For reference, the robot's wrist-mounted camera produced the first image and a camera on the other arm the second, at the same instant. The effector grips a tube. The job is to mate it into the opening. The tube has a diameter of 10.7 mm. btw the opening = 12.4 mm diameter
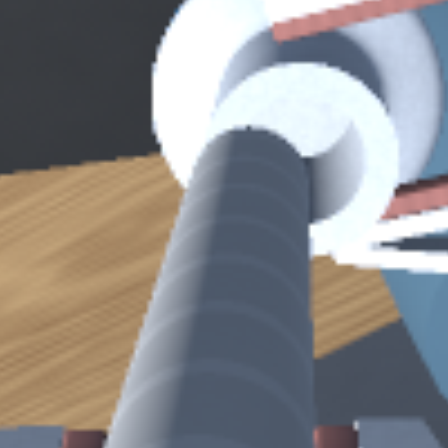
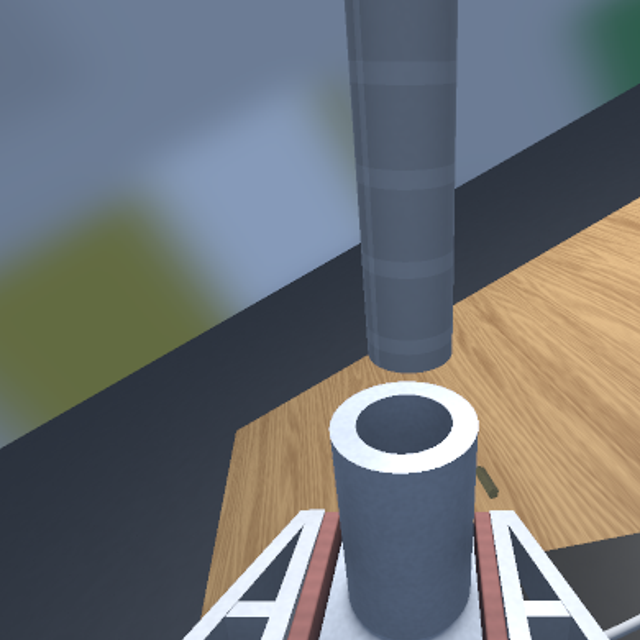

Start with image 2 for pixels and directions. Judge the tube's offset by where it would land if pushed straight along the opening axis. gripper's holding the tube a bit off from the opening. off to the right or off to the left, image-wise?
to the right
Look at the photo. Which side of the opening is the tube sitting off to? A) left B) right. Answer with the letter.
B
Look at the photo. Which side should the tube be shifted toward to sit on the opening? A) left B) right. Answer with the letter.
A
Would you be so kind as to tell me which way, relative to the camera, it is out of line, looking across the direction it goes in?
Away from the camera
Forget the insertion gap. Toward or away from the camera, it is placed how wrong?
Too far away from the camera
